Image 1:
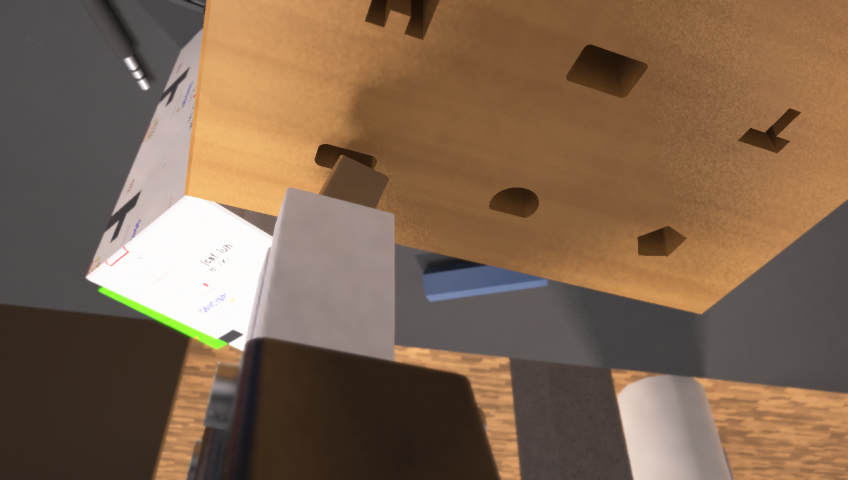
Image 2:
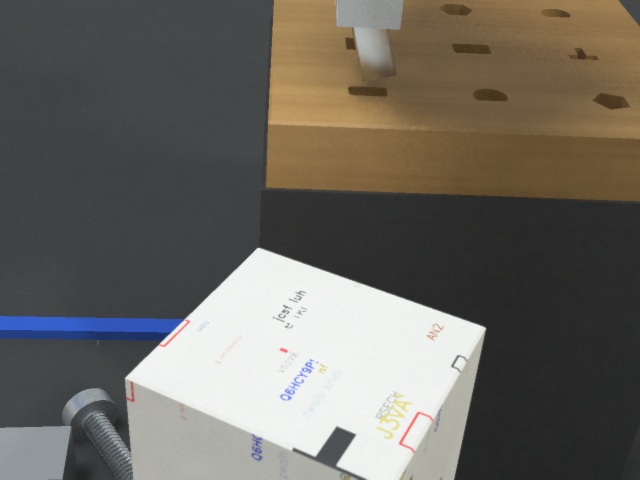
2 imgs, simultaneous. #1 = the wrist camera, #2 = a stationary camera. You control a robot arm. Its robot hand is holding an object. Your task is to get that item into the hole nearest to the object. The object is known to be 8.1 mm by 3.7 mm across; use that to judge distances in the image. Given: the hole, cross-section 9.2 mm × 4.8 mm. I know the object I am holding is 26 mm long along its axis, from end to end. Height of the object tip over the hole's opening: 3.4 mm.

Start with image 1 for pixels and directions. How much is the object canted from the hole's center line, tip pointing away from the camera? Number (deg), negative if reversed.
2

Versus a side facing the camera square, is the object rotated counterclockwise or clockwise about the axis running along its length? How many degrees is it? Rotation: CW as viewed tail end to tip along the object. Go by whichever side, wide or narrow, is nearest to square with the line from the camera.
counterclockwise, 2°

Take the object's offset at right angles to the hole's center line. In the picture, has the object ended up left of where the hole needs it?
No

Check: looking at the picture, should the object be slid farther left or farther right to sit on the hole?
Farther left

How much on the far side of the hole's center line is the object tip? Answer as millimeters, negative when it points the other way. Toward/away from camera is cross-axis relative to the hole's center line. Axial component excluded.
-1.0

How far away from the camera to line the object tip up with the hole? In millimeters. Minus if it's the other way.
1.0

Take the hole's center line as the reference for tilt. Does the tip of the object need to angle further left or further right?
Further left

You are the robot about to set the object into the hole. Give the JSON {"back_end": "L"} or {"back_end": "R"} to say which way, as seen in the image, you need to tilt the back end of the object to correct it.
{"back_end": "R"}
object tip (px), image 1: (361, 173)
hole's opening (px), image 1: (345, 160)
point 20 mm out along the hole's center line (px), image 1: (334, 263)
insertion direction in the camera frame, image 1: [0.00, -0.77, 0.64]
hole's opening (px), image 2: (368, 91)
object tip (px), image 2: (378, 75)
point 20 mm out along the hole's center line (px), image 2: (376, 8)
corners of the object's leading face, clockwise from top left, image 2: (361, 75), (395, 68), (396, 75), (362, 82)
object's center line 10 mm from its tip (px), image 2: (371, 35)
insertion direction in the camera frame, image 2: [-0.05, 0.82, 0.57]
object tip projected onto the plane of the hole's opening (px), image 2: (377, 88)
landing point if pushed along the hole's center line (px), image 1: (363, 157)

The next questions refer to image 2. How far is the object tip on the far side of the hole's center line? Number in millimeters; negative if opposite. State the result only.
1.8

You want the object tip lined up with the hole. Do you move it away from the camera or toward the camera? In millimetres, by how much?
toward, 1.8 mm
